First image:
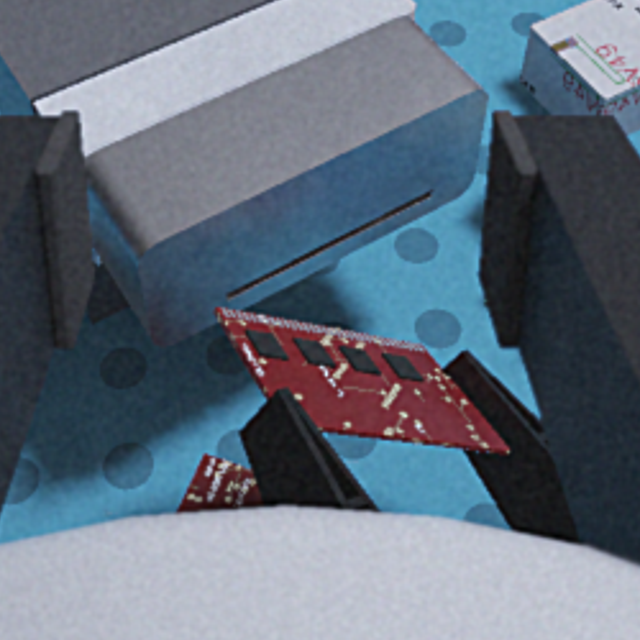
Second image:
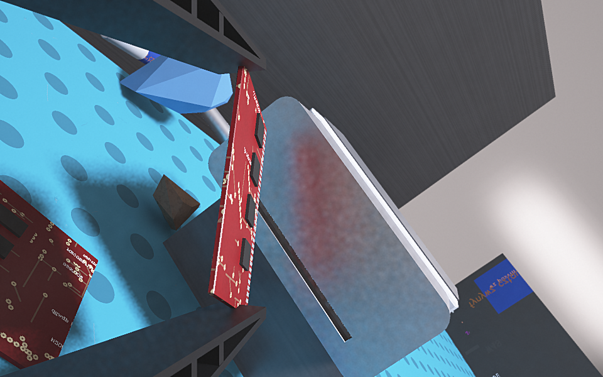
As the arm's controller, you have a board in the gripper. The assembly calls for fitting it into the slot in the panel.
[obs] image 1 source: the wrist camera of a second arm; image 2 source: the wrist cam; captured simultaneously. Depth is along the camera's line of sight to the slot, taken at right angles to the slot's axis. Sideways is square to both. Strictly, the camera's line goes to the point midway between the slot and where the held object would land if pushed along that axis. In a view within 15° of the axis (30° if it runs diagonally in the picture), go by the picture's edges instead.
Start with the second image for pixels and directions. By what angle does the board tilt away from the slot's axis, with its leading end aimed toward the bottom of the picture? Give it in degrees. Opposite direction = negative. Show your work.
Leading end at [255, 216]
30 mm back along its center line: [238, 185]
If it were straight, that would be at [218, 214]
The difference has a component of 27.0 px toward the top of the picture
At about 3.46 px/mm, that's 27.0 / 3.46 = 7.8 mm
Its tail end leans asin(7.8 / 30) = 15° that way, so its leading end points toward the bottom of the picture
So: 15

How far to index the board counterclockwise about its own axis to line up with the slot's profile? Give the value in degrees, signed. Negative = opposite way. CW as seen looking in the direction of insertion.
37

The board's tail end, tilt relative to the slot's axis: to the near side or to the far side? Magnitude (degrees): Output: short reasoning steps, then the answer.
Leading end at [255, 216]
30 mm back along its center line: [238, 185]
If it were straight, that would be at [218, 214]
The difference has a component of 19.2 px to the near side
At about 3.22 px/mm, that's 19.2 / 3.22 = 6.0 mm
Its tail end leans asin(6.0 / 30) = 12° that way, so its leading end points to the far side
So: near side, 12°

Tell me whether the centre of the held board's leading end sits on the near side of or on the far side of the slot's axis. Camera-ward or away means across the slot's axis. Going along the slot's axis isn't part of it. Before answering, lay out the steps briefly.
The second image: leading end at [255, 216], slot at [296, 262]
The first image: leading end at [323, 328], slot at [333, 243]
Let g be the gap along the axis, d the offset away from the second image's camera, and s the offset downward in the second image
s ≈ -17.4 mm
In the second image it looks 10.7 mm out along the axis: 0.28 g + 0.95 d + 0.15 s = 10.7
In the first image it looks 15.7 mm out along the axis: 0.87 g + 0.29 d + 0.4 s = 15.7
Solving: g = 23.7 mm, d = 7.0 mm
So: far side
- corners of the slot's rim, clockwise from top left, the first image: [227, 294], [432, 189], [431, 196], [227, 300]
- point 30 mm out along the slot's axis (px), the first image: [395, 320]
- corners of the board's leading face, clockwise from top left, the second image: [262, 132], [266, 132], [247, 311], [242, 311]
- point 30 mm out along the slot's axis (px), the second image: [271, 268]
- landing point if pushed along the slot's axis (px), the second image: [276, 218]
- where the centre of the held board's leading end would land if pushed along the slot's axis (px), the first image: [276, 265]

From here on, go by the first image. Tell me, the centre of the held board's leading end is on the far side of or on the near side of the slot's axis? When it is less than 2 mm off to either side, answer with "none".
near side
